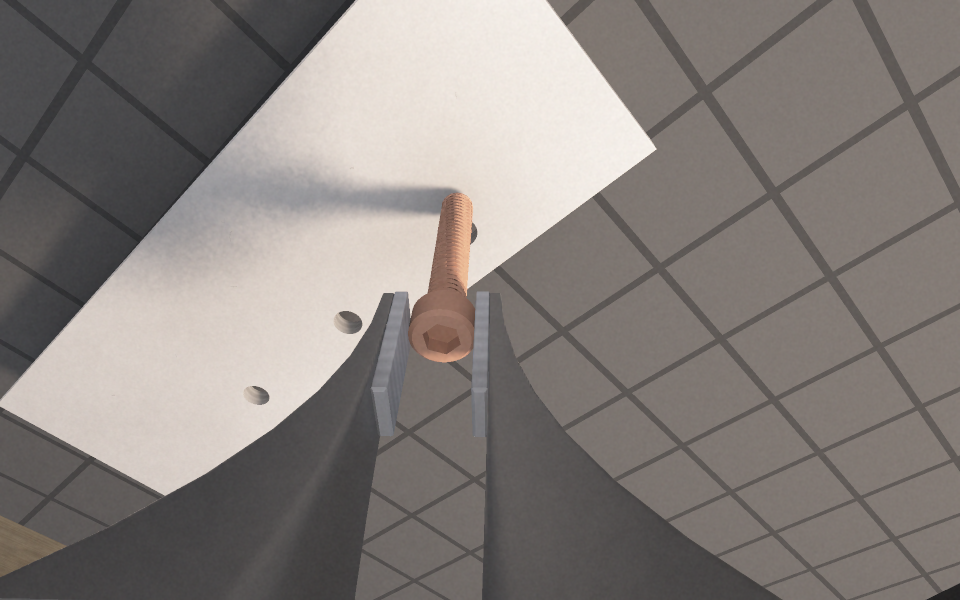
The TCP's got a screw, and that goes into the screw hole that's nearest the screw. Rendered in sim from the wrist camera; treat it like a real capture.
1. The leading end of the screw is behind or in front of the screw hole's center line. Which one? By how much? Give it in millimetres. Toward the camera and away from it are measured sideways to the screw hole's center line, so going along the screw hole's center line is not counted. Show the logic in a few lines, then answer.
Tip at (457, 206), screw hole at (461, 232)
Gap along the axis ≈ 2.5 mm
Pushed straight in, it lands at (458, 201)
Its miss has a component of 30.1 px toward the viewer
Scale that way ≈ 3.46 px/mm
Offset = 30.1 / 3.46 = 8.7 mm
So: 8.7 mm in front
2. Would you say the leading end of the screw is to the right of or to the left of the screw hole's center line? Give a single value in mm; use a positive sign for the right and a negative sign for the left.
-1.7
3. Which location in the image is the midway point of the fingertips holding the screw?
(443, 313)
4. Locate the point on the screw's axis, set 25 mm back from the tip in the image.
(451, 258)
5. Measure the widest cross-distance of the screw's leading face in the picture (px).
31
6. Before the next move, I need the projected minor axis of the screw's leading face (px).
27
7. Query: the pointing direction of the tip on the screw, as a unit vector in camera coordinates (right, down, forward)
[0.03, -0.59, 0.81]
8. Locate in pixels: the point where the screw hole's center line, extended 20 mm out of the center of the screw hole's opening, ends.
(457, 273)
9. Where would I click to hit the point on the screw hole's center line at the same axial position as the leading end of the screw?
(460, 237)
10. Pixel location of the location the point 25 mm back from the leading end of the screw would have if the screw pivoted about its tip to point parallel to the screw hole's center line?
(451, 257)
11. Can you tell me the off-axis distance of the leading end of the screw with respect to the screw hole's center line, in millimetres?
8.8
